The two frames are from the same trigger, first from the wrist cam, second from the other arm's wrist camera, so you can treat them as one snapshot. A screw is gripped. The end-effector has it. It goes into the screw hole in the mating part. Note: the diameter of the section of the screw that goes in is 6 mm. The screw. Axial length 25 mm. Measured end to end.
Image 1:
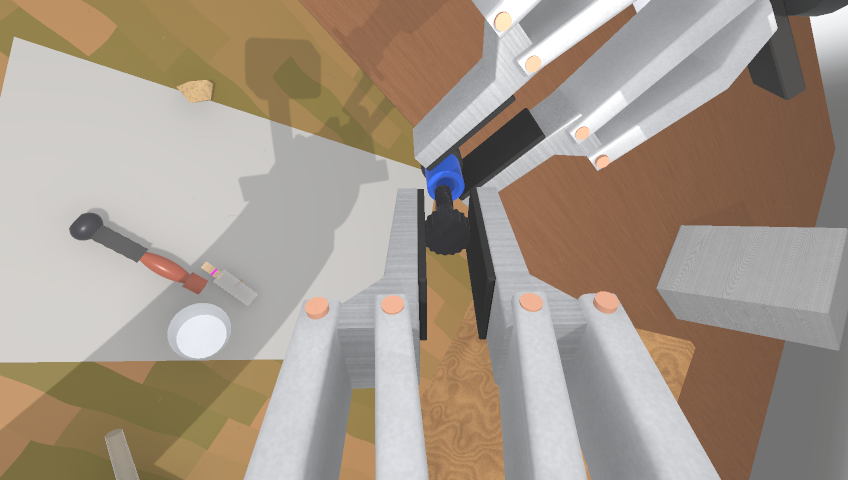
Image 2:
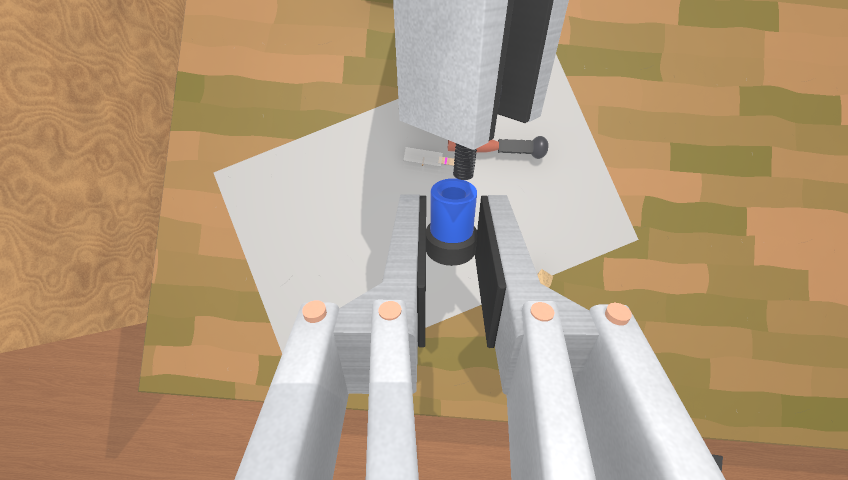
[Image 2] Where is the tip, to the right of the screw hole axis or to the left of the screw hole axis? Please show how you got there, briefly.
Tip at (463, 175), screw hole at (454, 189)
Gap along the axis ≈ 4.9 mm
Pushed straight in, it lands at (462, 189)
Its miss has a component of 8.2 px right
Scale that way ≈ 3.44 px/mm
Offset = 8.2 / 3.44 = 2.4 mm
Answer: right
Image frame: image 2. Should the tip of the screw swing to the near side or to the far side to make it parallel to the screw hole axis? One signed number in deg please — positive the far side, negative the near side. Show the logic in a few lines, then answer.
If it were straight, the screw would be seen about 59° from end-on
It's seen about 61° from end-on
Its back end leans 61 - 59 = 2° to the far side, so its tip points to the near side
Answer: 2
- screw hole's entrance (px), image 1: (445, 187)
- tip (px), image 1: (442, 191)
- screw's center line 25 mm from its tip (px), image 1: (447, 237)
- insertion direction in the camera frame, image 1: [-0.06, -0.65, 0.76]
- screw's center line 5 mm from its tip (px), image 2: (464, 159)
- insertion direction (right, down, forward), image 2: [0.00, 0.76, 0.65]
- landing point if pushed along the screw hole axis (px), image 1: (441, 184)
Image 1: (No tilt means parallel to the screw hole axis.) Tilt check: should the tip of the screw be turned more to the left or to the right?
left
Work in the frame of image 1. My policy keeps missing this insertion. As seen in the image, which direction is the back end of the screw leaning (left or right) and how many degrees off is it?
Left, 2 degrees
